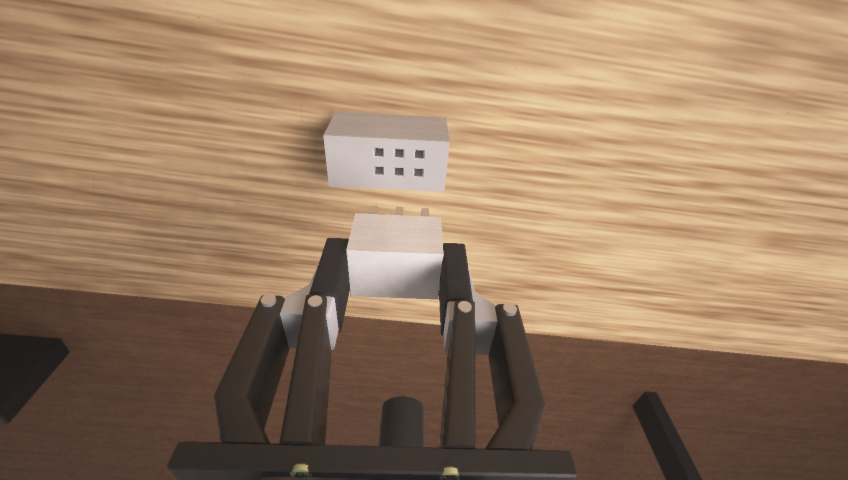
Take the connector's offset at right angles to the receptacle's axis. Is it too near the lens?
No

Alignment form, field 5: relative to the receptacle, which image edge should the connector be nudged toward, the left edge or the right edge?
Left edge

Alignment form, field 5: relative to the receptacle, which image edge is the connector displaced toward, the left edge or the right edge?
Right edge
